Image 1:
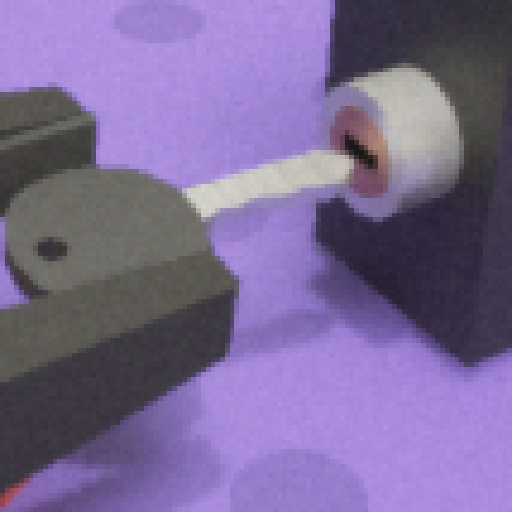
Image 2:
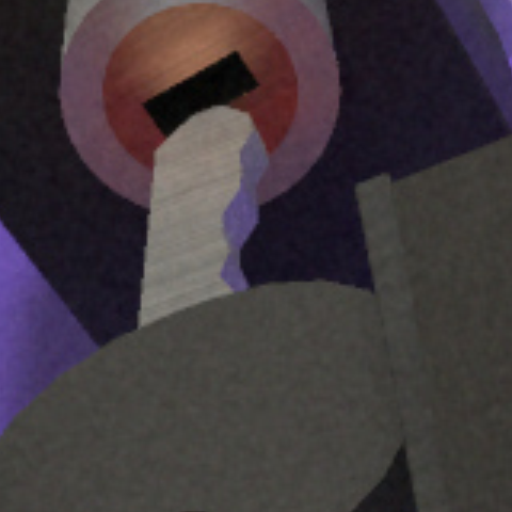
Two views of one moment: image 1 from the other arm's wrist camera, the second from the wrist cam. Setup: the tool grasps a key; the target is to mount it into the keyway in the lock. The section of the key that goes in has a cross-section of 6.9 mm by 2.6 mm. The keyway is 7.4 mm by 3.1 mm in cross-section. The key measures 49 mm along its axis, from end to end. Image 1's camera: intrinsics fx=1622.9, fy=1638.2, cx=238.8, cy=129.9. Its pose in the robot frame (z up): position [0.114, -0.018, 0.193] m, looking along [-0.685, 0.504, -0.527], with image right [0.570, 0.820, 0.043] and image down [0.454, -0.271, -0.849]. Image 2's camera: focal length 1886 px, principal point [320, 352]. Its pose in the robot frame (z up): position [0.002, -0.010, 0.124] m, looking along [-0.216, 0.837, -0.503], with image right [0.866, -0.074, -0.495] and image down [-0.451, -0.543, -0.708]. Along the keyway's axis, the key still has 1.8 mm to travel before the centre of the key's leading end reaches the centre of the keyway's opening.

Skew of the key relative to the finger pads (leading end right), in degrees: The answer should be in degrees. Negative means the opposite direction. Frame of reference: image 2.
3

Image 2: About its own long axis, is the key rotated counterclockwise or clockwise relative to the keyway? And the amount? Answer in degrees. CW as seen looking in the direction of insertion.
clockwise, 7 degrees

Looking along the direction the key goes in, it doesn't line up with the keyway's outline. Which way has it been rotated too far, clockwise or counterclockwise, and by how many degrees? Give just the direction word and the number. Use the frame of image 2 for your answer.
clockwise 7

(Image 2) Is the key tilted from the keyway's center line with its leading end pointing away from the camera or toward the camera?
toward

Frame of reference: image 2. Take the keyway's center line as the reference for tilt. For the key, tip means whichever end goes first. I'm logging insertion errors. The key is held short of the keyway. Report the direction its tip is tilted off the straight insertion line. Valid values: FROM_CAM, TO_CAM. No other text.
TO_CAM

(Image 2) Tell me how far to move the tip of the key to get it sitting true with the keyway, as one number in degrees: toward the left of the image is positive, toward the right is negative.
3°

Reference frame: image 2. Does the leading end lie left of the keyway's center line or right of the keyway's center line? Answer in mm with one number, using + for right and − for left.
1

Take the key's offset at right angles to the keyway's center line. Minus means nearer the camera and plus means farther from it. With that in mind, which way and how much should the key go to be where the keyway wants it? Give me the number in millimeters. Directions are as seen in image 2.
-1 mm

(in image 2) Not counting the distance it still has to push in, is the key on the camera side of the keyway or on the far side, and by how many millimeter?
On the far side, 1 mm.

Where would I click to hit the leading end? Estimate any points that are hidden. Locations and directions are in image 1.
[348, 166]

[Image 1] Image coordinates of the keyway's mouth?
[360, 152]

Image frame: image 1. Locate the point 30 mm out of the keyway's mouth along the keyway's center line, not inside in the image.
[171, 220]

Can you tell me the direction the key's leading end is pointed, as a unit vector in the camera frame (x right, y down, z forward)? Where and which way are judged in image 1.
[0.85, -0.24, 0.46]

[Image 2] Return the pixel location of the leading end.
[214, 126]

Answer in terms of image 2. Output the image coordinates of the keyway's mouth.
[200, 94]

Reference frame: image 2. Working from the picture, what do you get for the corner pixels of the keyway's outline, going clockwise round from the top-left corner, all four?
[140, 103], [236, 49], [260, 85], [165, 139]

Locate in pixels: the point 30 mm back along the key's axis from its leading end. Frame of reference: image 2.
[201, 393]

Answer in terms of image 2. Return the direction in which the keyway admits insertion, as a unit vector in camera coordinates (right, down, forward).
[-0.07, -0.54, 0.84]

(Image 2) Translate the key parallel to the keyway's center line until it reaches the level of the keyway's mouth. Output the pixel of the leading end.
[213, 114]

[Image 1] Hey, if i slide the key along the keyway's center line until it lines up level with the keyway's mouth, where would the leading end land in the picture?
[359, 162]

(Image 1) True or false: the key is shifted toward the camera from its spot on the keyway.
False

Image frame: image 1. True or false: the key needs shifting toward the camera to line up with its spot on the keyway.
True

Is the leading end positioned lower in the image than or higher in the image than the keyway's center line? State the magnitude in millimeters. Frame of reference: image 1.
lower, 1 mm

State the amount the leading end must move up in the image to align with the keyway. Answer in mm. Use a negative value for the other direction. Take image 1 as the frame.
1
